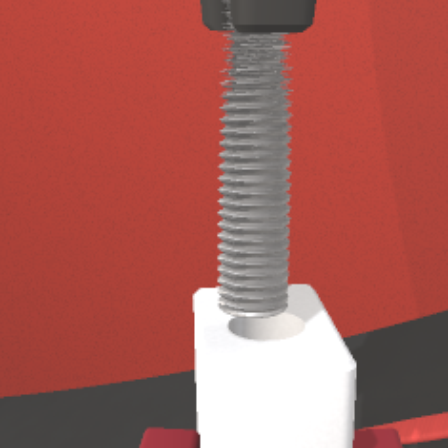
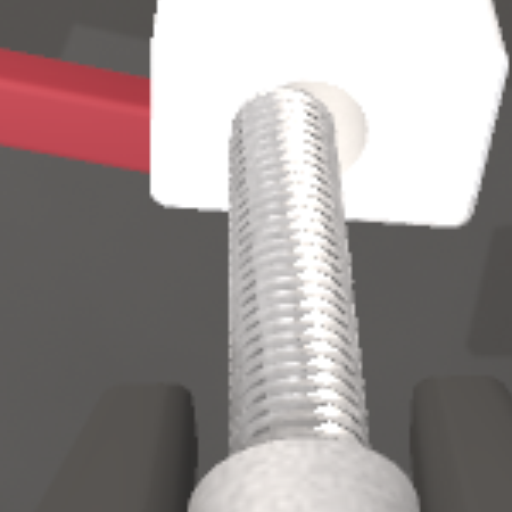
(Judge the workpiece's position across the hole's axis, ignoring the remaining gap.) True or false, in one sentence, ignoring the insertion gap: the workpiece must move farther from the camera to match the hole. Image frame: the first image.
True, it must move farther from the camera.
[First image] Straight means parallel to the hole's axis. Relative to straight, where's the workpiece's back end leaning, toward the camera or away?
It's leaning away from the camera.
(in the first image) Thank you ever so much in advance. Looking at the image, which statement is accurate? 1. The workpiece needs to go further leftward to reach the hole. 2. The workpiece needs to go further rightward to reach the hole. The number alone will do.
2
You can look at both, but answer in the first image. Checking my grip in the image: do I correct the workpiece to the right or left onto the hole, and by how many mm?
Right, 2.3 mm
